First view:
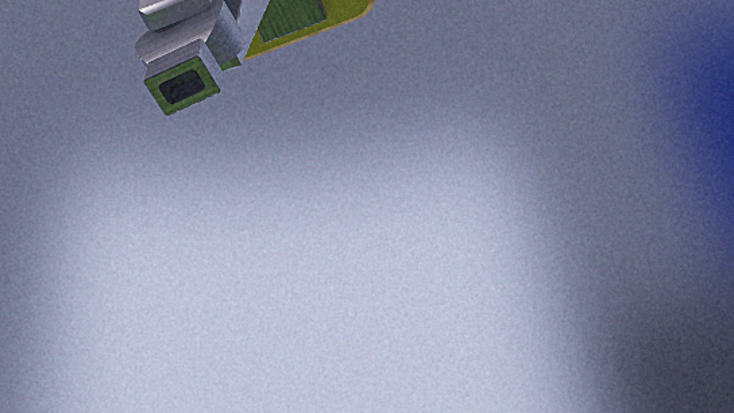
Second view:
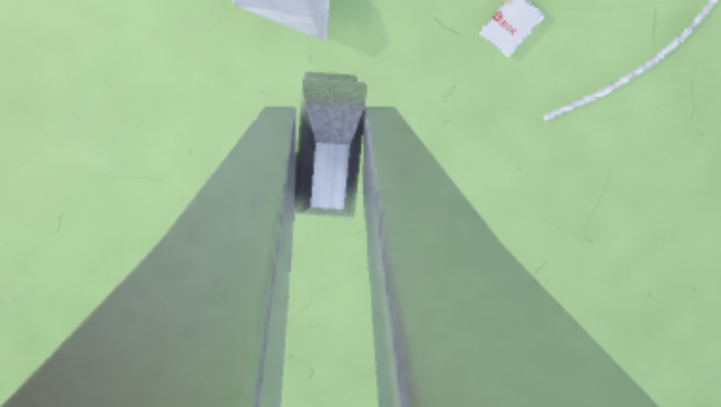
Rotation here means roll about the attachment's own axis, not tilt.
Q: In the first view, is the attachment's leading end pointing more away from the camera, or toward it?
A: Toward

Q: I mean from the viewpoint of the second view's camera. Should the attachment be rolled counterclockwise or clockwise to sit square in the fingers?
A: Counterclockwise

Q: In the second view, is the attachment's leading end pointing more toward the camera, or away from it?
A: Away

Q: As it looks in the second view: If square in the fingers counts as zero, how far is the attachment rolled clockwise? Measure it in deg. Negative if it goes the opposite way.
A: 5
